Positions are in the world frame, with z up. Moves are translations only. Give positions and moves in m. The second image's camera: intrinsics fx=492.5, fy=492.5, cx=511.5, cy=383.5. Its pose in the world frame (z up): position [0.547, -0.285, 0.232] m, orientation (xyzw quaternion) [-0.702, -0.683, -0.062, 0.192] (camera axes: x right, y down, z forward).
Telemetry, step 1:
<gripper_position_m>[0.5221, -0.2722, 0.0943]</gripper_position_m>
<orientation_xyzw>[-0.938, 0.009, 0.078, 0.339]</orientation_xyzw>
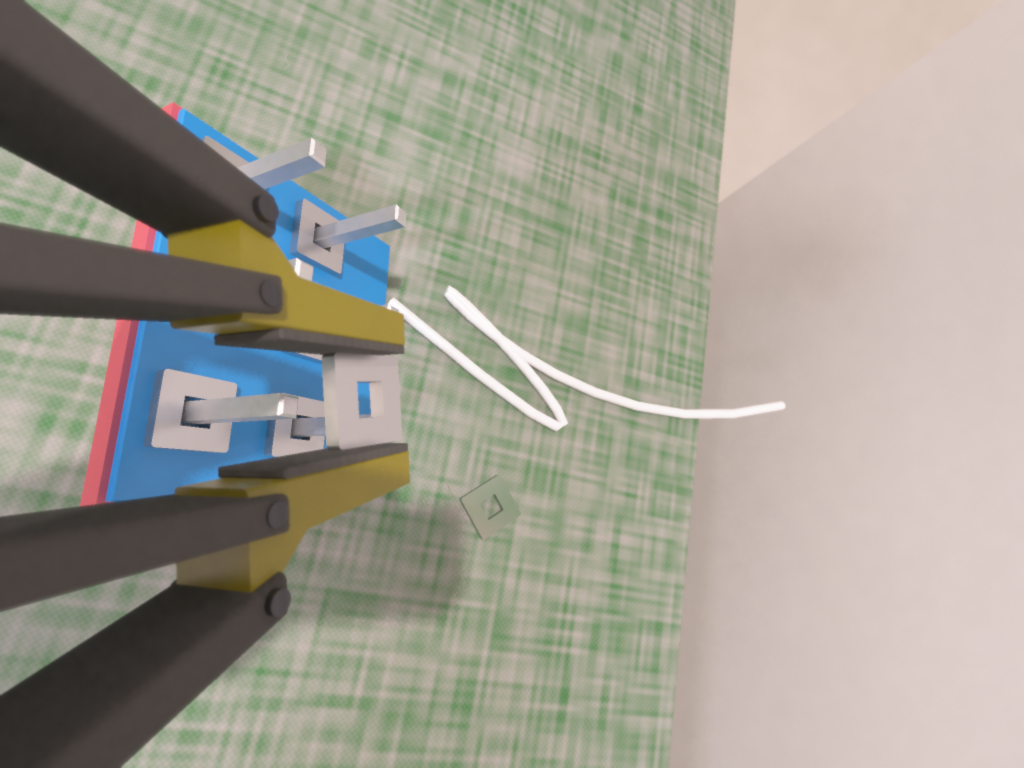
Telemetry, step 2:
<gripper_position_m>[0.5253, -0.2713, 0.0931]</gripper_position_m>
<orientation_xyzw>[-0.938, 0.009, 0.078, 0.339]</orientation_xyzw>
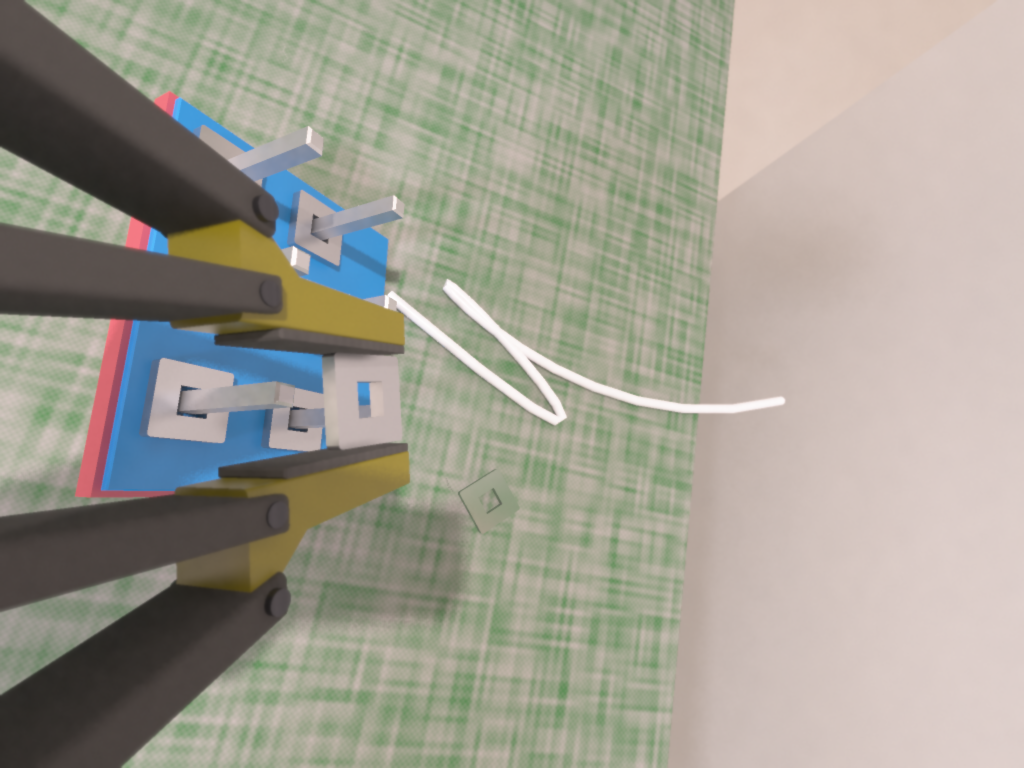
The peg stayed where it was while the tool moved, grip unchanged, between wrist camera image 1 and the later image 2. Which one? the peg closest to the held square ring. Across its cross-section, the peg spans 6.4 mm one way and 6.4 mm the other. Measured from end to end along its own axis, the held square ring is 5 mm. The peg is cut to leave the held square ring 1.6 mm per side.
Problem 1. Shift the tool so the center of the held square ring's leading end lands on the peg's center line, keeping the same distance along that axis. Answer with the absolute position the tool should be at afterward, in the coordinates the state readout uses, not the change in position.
[0.5228, -0.2745, 0.0963]
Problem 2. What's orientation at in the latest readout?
[-0.938, 0.009, 0.078, 0.339]
